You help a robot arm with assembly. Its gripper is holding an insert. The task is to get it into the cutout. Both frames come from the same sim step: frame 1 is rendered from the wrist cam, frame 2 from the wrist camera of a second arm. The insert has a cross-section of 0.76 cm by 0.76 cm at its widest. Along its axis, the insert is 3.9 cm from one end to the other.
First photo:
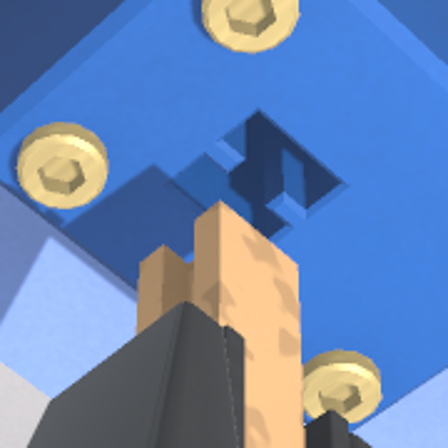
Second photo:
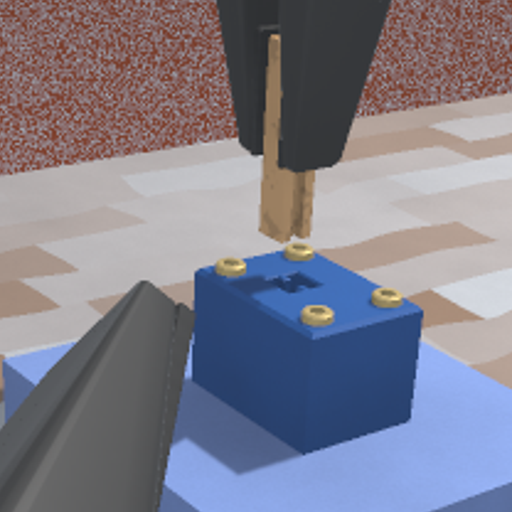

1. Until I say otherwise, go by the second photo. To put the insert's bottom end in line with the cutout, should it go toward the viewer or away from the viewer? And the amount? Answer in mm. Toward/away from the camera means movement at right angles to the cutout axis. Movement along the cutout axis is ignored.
0.9 mm toward

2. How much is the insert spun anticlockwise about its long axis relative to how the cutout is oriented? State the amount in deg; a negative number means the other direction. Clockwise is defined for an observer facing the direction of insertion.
0

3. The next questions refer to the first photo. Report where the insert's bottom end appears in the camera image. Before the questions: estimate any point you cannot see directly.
(218, 264)

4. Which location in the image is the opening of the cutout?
(255, 186)

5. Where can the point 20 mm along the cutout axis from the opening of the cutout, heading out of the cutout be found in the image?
(258, 367)

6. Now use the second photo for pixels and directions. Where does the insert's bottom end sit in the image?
(284, 234)

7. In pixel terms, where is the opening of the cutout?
(293, 281)

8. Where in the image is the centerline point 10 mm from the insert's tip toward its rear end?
(287, 187)

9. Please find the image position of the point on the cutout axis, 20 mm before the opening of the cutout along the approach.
(300, 188)

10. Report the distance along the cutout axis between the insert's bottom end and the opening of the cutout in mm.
9.9 mm

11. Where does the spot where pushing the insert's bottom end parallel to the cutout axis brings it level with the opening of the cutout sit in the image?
(281, 279)

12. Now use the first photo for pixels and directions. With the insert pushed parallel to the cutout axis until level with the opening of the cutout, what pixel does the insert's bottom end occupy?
(218, 179)

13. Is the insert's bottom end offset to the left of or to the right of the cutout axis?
Left

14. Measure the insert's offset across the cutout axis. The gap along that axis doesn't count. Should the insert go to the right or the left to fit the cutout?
It should go to the right.
